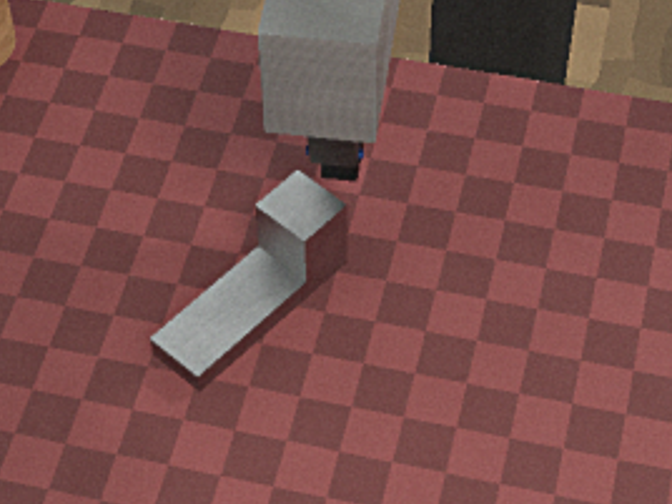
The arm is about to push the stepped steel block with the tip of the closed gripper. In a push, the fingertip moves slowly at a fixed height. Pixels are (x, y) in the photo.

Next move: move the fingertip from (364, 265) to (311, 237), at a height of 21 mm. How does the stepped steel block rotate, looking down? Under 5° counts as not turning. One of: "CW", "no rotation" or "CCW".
CCW
